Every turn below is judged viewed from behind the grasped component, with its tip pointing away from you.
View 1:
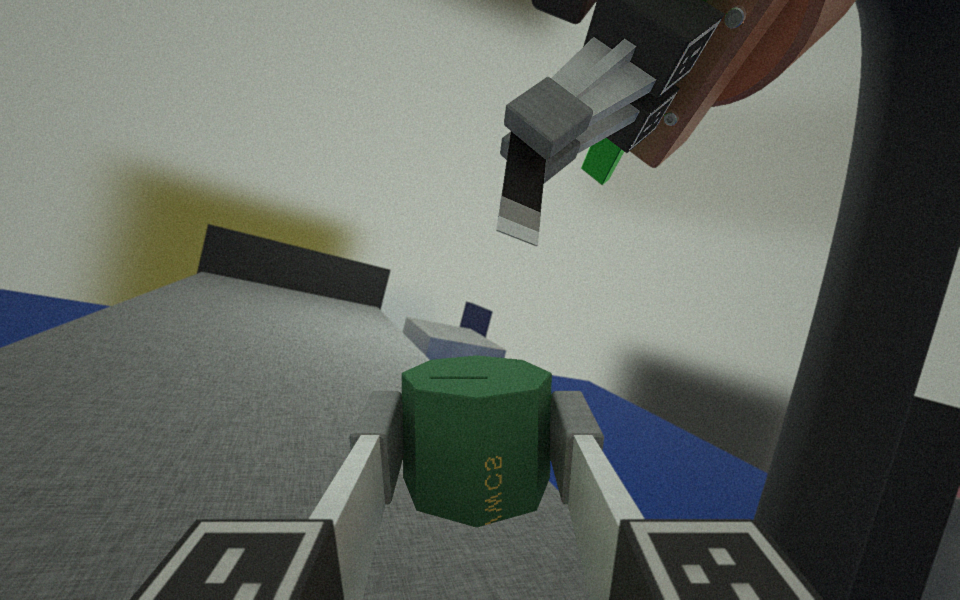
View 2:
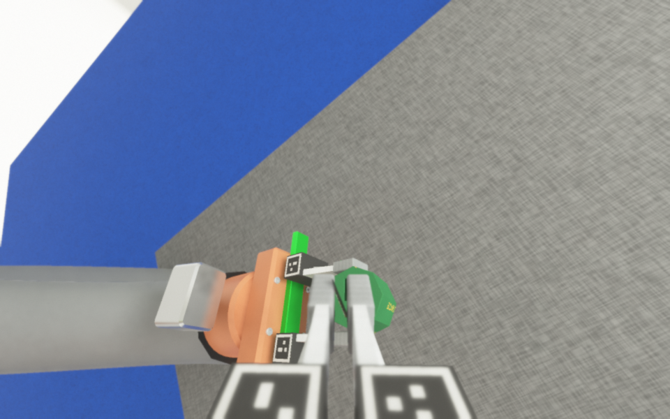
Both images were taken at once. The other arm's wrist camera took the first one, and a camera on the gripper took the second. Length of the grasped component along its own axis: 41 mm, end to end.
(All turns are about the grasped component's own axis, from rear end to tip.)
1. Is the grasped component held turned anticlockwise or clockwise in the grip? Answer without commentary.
Anticlockwise
